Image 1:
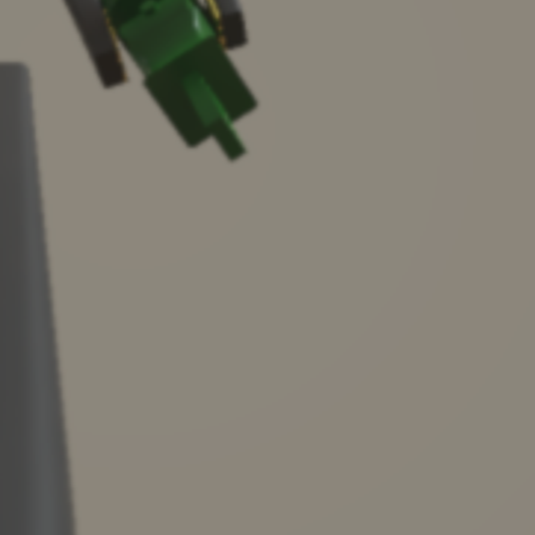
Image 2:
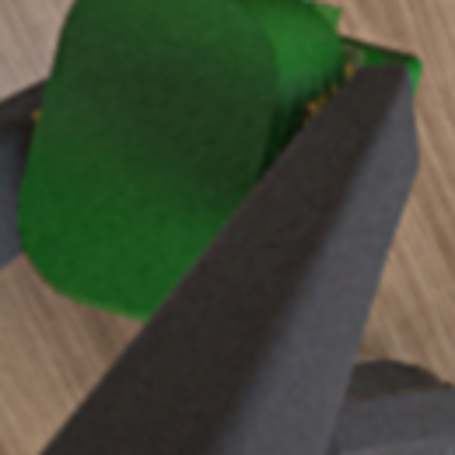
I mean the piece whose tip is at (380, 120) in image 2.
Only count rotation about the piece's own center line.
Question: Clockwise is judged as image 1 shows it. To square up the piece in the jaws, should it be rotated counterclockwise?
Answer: No

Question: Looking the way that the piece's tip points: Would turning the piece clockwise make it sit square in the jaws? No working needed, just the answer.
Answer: No

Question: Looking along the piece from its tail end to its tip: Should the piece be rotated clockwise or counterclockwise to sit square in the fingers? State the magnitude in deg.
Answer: 17° counterclockwise

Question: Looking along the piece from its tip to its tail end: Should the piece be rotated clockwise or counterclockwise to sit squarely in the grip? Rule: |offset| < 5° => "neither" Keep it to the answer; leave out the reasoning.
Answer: Clockwise
